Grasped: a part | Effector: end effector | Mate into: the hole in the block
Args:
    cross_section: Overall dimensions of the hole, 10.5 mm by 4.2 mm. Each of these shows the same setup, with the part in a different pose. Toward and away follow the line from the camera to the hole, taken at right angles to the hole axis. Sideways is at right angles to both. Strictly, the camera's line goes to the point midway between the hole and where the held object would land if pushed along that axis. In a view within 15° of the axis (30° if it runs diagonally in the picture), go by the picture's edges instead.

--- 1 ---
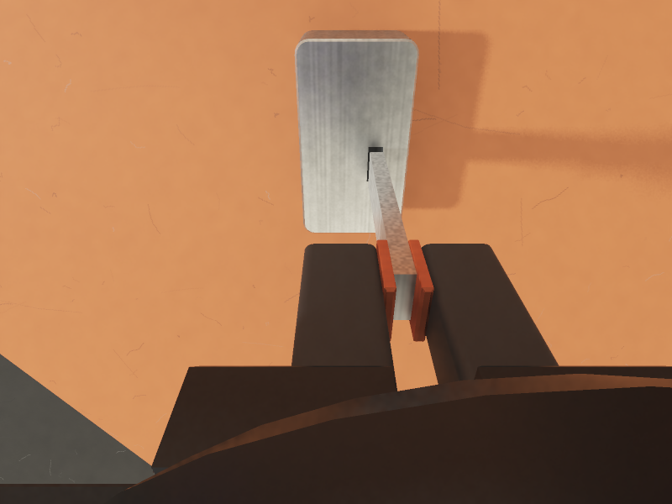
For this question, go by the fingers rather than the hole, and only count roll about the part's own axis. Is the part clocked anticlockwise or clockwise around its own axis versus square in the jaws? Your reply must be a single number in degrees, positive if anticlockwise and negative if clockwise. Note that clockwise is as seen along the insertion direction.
0
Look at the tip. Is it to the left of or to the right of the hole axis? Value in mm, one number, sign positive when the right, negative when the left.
0.0
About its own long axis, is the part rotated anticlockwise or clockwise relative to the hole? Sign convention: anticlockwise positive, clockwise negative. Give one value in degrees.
0
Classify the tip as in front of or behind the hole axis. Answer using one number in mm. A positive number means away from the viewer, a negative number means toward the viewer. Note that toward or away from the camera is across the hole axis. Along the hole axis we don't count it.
0.0
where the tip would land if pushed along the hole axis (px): (374, 164)

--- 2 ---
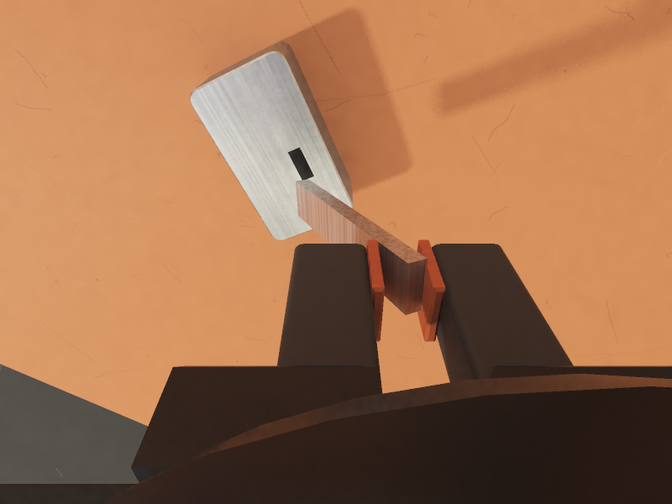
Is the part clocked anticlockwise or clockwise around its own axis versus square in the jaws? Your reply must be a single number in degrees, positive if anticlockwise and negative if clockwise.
2
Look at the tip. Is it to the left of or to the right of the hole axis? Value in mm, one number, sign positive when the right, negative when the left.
2.2
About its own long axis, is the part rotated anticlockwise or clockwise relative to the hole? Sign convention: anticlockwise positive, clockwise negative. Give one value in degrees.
-23
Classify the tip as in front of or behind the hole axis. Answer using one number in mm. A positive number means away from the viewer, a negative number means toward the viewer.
2.1
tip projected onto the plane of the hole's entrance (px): (307, 171)

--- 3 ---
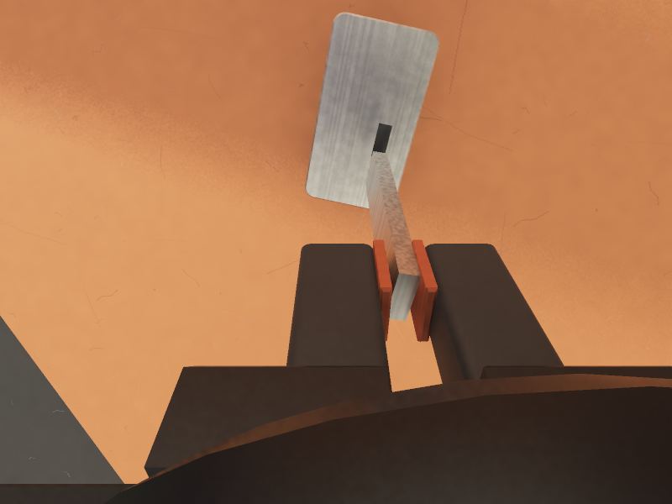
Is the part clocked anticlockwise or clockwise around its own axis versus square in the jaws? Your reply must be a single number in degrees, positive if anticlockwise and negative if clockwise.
-9
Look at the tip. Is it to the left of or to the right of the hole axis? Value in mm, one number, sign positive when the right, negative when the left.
-2.0
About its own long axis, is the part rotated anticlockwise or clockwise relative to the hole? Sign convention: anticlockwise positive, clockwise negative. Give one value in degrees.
2
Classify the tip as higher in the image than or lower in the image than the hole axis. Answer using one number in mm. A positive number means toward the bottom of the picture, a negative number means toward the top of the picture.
4.1
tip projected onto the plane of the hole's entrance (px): (374, 153)

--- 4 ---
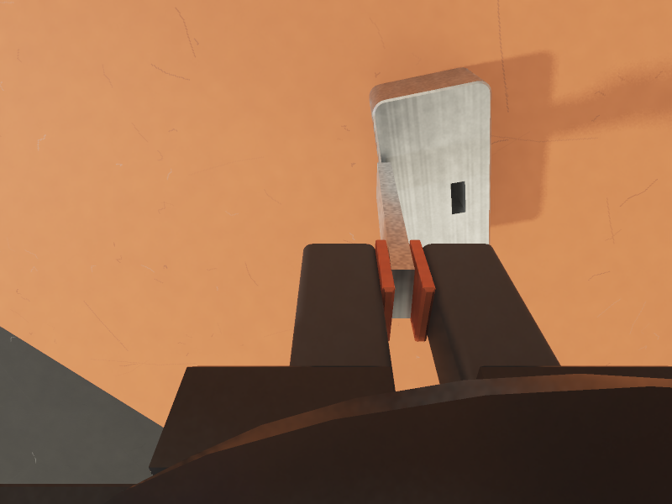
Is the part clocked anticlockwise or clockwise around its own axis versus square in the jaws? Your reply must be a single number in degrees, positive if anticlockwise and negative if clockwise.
1
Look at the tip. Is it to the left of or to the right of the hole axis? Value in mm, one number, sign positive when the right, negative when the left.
-18.2
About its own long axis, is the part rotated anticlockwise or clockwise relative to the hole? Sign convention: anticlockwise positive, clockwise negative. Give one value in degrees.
-10
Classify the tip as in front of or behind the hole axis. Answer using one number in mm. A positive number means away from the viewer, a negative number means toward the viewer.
-16.0
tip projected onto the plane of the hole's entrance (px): (382, 176)

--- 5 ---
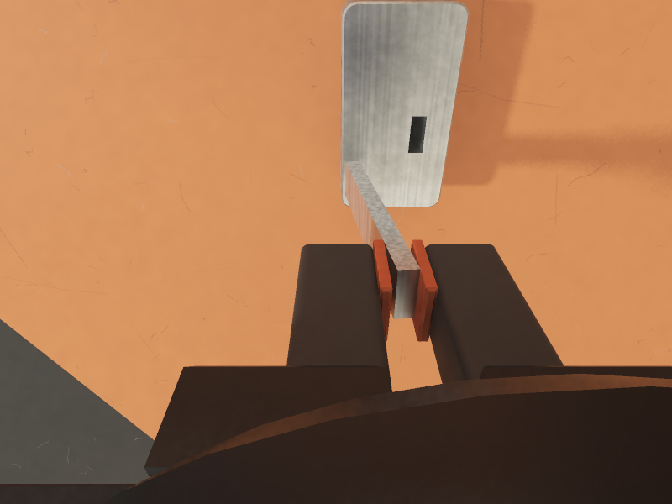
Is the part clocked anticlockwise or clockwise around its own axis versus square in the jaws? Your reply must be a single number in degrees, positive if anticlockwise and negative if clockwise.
0
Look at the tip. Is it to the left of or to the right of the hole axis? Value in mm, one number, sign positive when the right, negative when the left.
-20.9
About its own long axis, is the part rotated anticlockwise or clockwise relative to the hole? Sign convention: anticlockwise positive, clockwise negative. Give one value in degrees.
0
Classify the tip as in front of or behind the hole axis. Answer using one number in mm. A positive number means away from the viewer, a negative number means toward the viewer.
4.1
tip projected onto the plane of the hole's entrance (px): (351, 168)

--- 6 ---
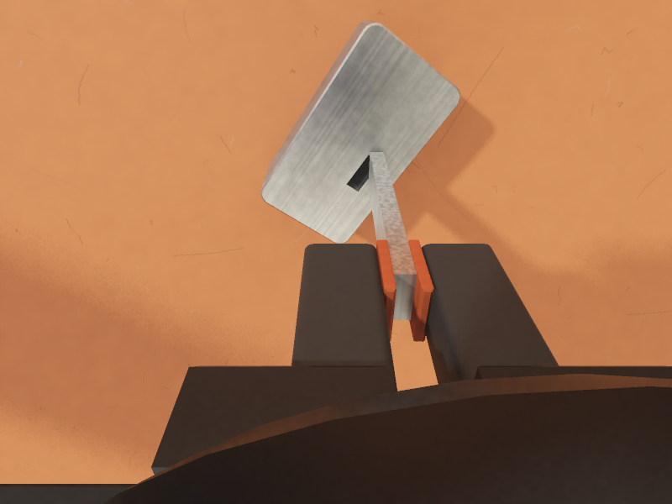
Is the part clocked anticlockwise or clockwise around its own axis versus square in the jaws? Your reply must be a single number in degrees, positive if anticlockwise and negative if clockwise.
0
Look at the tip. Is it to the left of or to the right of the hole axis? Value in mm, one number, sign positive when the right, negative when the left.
3.7
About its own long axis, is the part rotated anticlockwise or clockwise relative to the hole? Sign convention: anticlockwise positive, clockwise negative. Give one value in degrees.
35
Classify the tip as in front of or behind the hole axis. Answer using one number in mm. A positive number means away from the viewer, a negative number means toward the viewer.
-0.3
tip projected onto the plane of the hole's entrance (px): (375, 168)

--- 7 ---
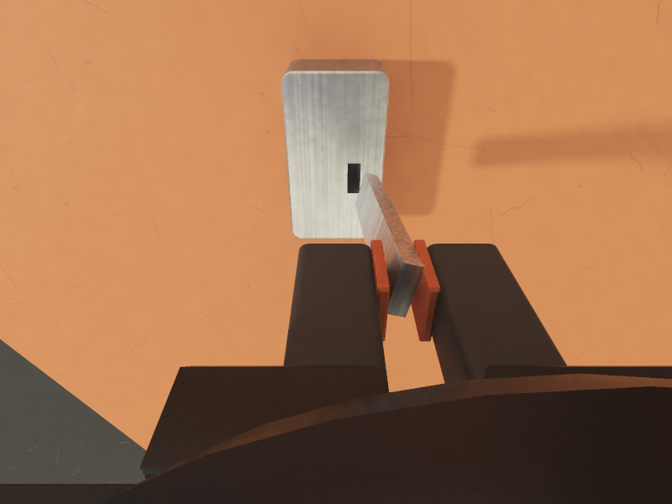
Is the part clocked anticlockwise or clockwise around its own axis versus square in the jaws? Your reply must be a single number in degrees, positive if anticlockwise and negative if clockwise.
-15
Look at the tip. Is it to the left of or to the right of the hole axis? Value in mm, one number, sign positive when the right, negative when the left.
3.3
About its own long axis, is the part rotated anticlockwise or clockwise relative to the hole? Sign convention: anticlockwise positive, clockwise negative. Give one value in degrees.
-15
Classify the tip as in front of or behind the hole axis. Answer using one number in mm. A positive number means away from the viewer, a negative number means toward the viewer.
-2.6
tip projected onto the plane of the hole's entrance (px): (363, 169)

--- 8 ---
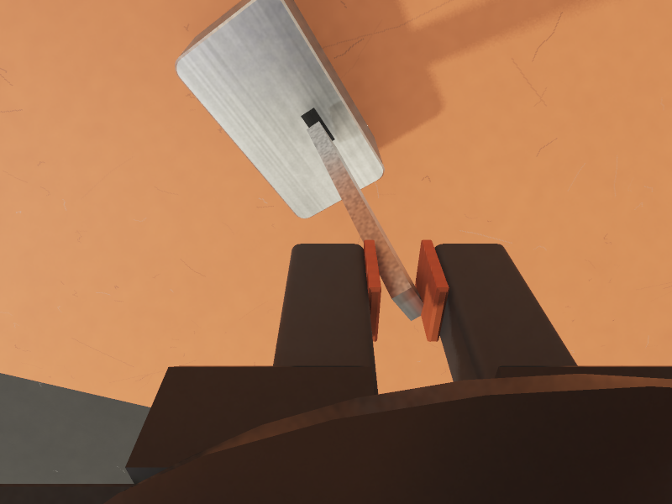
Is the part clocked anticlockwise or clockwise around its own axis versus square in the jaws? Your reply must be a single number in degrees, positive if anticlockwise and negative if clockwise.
29
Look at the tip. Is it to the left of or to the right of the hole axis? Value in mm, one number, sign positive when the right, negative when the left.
0.8
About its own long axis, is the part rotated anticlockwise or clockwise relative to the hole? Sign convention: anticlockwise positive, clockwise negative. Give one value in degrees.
-2
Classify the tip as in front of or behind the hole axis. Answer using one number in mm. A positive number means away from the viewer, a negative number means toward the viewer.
1.3
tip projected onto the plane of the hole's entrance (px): (321, 132)
